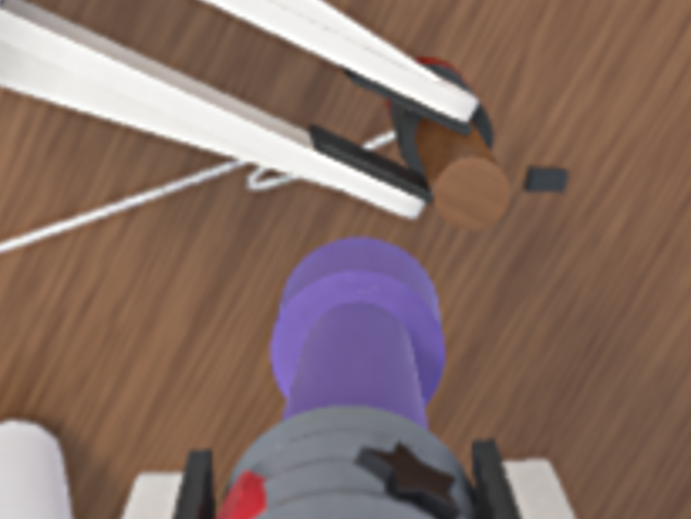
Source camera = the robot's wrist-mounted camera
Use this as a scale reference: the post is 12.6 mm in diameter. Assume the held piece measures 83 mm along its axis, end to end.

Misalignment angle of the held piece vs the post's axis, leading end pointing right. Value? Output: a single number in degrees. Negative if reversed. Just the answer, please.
2
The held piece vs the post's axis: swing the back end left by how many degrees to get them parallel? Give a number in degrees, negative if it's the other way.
-2
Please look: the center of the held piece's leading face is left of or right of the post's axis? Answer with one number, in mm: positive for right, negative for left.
-20.7
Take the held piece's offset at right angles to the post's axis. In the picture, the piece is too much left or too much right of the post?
Too much left
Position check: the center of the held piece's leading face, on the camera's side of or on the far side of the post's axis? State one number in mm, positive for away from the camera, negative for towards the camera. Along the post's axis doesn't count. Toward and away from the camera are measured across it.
2.3
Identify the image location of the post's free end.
(471, 194)
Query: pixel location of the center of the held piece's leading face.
(359, 313)
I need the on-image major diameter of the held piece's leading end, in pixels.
158
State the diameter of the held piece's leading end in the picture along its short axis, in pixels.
149
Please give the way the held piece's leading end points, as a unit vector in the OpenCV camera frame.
[0.06, -0.19, 0.98]
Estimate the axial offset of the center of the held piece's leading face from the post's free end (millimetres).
39.0
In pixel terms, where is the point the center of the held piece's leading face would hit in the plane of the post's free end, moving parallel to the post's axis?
(354, 236)
